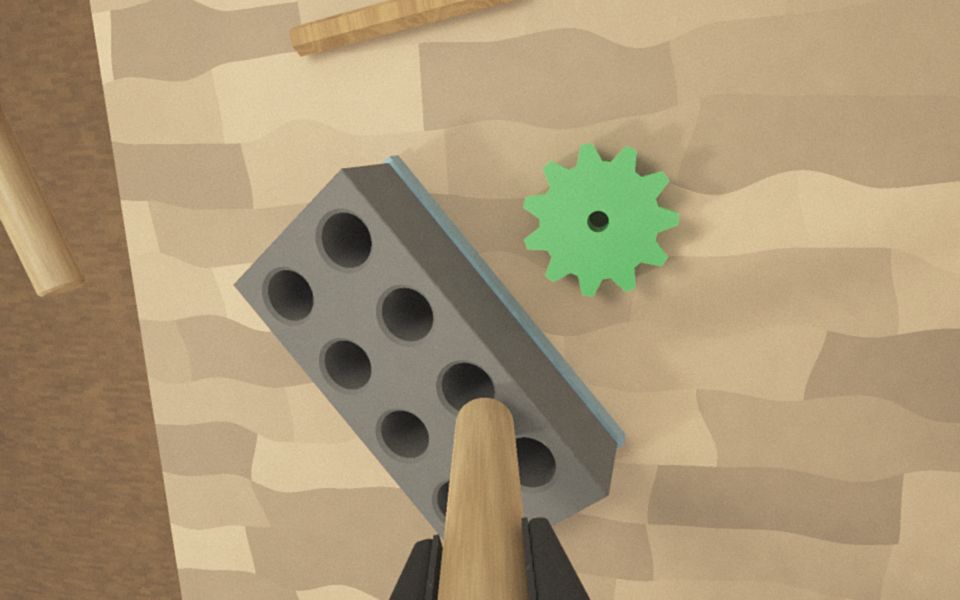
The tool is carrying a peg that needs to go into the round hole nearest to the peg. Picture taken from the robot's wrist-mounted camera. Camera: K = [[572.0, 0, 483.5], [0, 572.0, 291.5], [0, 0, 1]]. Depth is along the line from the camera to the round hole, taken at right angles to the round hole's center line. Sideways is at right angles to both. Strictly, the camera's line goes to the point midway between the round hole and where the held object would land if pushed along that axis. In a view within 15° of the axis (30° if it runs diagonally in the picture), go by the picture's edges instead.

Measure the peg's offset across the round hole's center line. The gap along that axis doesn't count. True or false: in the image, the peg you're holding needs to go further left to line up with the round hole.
True
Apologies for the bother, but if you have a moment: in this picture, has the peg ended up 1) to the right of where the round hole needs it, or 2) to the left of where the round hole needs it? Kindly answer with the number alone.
1
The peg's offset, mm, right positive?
11 mm
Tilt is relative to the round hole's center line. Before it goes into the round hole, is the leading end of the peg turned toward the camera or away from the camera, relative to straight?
away
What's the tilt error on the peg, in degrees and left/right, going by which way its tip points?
14° left
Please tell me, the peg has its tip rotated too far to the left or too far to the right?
Too far to the left.
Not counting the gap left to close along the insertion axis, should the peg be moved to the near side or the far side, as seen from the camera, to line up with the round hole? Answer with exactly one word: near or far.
near
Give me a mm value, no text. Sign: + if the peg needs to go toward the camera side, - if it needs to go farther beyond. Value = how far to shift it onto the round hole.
2
